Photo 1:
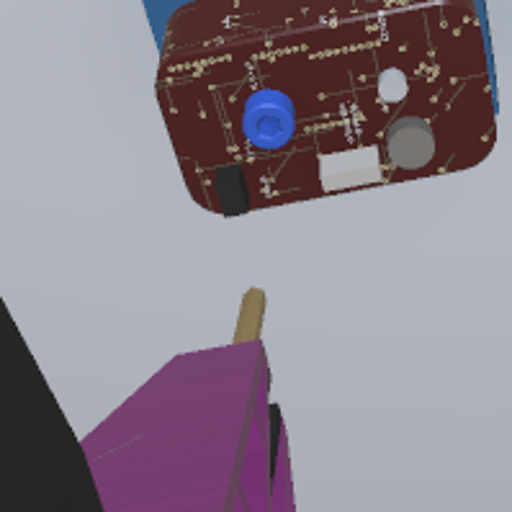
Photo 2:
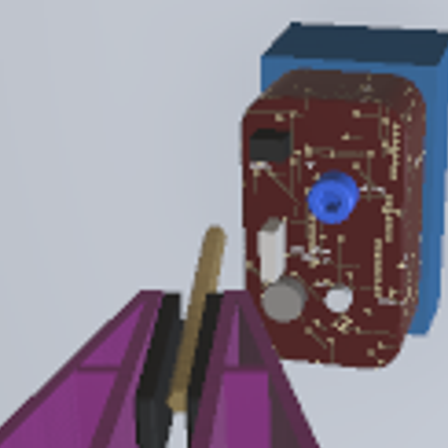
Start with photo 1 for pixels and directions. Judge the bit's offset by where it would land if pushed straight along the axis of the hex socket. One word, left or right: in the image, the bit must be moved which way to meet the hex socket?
right
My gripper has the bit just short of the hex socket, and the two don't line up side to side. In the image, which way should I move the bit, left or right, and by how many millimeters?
Right, 0.9 mm
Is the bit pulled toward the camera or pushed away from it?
pushed
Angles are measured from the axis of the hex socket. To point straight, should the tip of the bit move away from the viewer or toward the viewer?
toward
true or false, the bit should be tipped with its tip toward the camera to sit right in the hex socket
true
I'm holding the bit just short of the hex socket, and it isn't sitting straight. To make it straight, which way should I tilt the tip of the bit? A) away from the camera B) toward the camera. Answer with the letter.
B
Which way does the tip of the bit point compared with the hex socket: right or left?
Right
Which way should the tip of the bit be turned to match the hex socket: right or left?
Left
